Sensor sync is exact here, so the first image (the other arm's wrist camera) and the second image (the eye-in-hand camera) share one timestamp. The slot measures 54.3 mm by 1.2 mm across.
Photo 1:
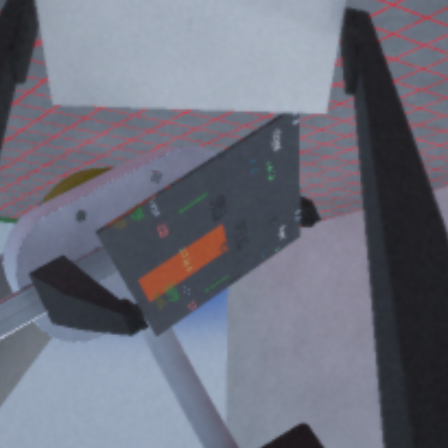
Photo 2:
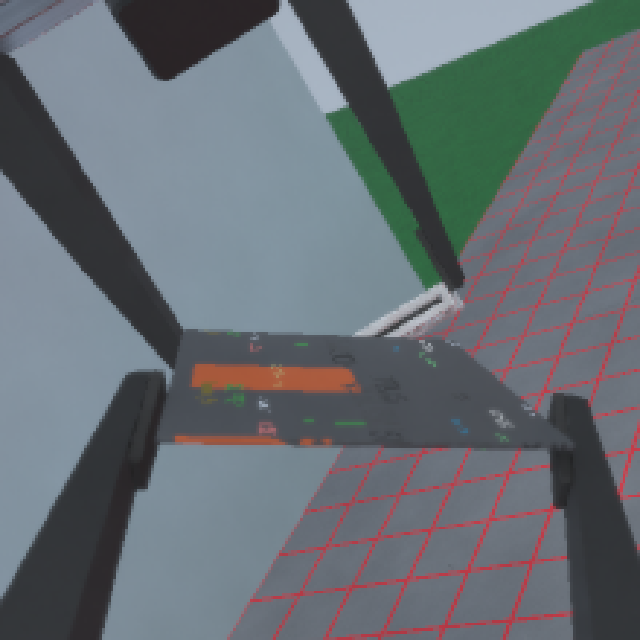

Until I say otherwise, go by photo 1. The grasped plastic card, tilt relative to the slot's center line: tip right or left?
Left
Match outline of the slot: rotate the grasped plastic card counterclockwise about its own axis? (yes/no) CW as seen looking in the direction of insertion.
Yes
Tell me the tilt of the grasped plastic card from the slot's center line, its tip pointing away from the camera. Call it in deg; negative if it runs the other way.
-12.7
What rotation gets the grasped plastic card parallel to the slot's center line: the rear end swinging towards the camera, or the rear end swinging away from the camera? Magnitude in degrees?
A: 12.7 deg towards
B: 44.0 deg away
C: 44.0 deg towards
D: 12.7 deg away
A
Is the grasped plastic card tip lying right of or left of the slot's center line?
Right
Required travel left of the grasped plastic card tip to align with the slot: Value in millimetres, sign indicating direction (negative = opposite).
2.3
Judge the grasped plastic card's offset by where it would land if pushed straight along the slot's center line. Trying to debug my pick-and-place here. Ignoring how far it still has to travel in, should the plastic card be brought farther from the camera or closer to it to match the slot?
Farther
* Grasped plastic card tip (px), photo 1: [201, 165]
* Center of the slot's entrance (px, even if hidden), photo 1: [192, 101]
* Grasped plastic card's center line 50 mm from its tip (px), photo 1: [220, 243]
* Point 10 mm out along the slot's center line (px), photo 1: [191, 131]
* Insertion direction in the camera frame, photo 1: [0.09, -0.73, -0.67]
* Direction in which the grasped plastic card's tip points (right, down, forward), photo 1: [-0.01, -0.57, -0.82]
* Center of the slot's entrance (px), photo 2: [334, 362]
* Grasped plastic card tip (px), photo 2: [321, 336]
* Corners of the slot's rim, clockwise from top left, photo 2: [231, 420], [435, 299], [438, 304], [234, 424]
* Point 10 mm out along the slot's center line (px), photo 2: [328, 364]
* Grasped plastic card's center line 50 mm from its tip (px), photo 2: [346, 386]
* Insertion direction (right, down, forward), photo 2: [-0.03, -0.12, 0.99]
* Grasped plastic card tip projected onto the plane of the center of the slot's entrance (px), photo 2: [331, 334]
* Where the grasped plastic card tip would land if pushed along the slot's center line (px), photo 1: [202, 120]
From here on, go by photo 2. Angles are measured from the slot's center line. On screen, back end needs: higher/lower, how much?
Higher, 7.9°
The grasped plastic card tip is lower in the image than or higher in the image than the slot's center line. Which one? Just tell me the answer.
Higher
